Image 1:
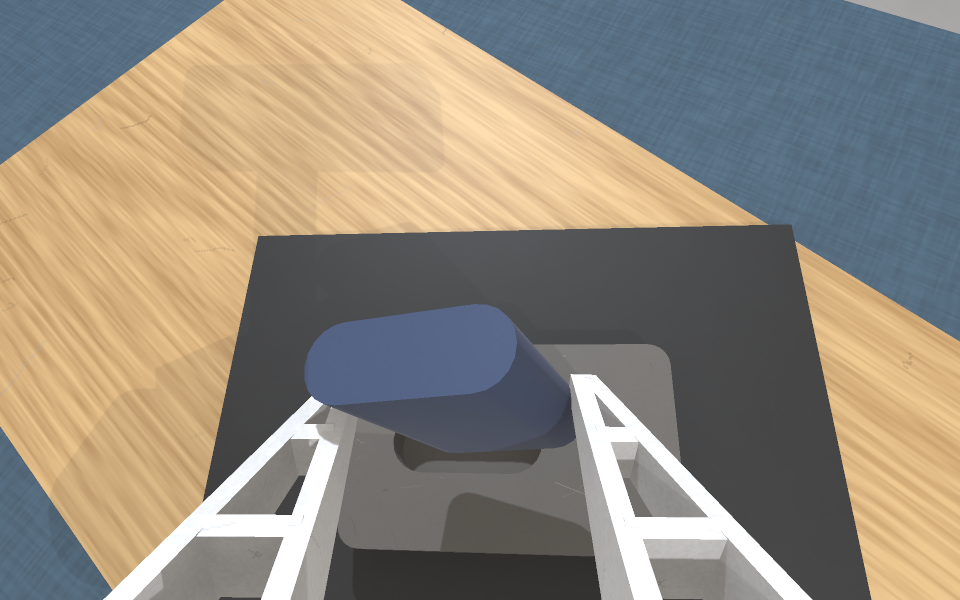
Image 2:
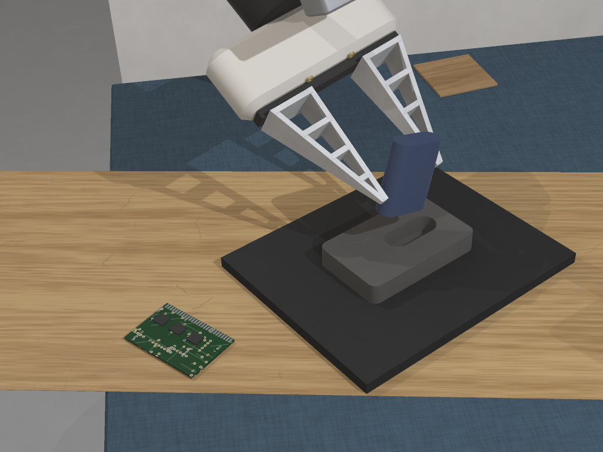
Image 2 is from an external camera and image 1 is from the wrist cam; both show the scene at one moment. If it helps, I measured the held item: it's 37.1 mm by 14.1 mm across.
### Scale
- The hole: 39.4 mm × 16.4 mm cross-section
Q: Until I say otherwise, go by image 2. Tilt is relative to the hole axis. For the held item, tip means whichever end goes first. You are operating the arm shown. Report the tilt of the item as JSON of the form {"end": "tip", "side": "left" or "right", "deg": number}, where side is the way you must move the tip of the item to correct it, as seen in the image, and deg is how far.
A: {"end": "tip", "side": "right", "deg": 11.0}
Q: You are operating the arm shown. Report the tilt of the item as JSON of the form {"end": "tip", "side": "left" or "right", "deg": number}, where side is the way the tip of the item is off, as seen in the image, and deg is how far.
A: {"end": "tip", "side": "left", "deg": 11.0}
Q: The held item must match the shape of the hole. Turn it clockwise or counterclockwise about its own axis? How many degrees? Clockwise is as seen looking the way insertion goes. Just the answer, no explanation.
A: Clockwise, 0.9°
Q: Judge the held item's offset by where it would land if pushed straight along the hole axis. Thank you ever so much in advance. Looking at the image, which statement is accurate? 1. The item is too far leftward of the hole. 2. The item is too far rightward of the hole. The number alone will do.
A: 1
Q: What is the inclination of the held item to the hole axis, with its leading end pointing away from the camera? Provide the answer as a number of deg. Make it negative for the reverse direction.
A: -11.4
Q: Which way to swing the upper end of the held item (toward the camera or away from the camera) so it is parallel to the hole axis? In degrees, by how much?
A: Toward, 11.4°
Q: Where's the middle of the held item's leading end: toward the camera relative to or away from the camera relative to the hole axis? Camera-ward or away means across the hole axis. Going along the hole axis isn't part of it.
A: Toward
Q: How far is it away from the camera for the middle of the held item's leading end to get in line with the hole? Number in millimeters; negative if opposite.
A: 8.0
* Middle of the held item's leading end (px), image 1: (503, 418)
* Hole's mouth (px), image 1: (466, 440)
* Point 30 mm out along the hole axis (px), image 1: (451, 415)
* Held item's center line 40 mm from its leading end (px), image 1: (424, 368)
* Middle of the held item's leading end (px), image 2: (399, 208)
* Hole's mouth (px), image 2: (410, 231)
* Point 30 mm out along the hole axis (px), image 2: (412, 193)
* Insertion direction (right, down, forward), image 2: [0.03, 0.79, 0.62]
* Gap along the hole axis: 24.0 mm
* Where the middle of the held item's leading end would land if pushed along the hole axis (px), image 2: (398, 238)
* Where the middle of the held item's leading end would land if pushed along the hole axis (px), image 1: (508, 439)
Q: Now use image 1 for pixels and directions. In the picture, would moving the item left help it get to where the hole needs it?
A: Yes
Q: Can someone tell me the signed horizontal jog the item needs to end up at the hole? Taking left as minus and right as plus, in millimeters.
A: -10.9 mm
